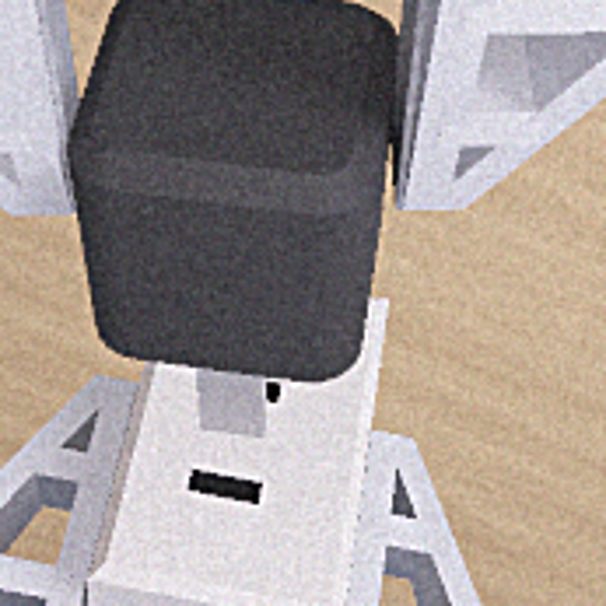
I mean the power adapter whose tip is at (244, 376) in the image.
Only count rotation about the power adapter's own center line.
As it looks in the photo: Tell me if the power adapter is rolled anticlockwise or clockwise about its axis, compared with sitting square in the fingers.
clockwise

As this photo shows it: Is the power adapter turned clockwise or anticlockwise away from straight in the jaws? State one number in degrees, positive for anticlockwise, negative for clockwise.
-10

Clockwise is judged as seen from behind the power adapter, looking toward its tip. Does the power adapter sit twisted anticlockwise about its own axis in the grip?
no
